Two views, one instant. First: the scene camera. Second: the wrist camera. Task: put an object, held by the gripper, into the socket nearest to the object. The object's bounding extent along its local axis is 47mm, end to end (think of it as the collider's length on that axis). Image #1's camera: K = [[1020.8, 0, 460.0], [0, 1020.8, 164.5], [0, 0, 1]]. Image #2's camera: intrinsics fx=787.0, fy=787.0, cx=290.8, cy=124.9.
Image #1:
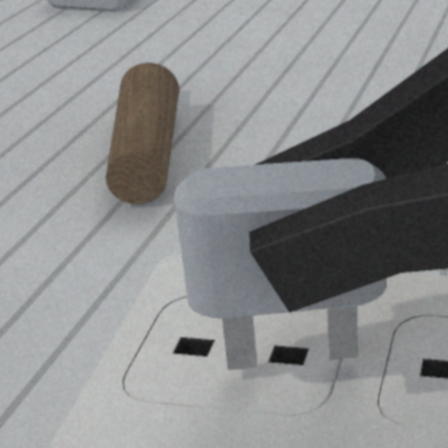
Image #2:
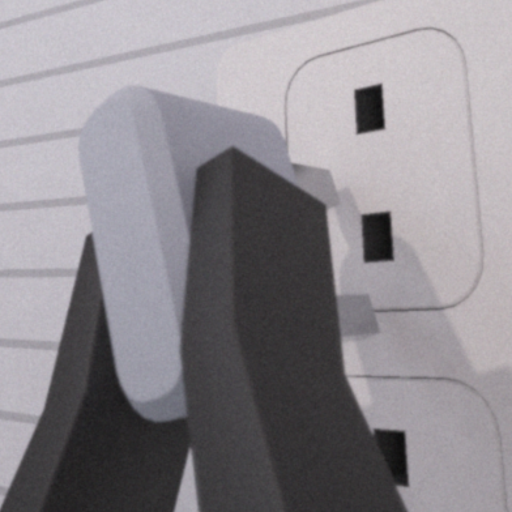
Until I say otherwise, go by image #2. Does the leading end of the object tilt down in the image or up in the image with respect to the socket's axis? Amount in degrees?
0°
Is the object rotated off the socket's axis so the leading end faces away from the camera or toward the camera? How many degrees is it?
0°
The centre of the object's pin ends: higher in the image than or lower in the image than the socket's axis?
Lower
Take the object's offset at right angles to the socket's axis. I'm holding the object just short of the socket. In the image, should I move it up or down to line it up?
up
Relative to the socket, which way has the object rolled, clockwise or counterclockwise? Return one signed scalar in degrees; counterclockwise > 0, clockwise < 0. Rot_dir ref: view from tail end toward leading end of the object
16
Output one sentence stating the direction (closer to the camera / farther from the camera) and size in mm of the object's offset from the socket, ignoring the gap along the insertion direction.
The object is 1 mm farther from the camera.
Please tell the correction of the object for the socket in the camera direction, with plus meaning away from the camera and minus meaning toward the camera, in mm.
-1 mm
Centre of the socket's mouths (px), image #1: [241, 350]
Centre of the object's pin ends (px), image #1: [293, 359]
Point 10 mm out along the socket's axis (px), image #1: [237, 316]
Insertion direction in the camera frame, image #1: [-0.03, 0.86, 0.51]
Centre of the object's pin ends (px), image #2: [346, 252]
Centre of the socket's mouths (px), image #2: [373, 171]
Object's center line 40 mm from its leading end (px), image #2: [170, 244]
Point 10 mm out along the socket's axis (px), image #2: [340, 164]
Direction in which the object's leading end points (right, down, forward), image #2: [0.61, 0.15, 0.78]
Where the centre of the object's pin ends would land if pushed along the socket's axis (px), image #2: [356, 252]
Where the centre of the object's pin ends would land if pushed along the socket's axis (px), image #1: [294, 369]
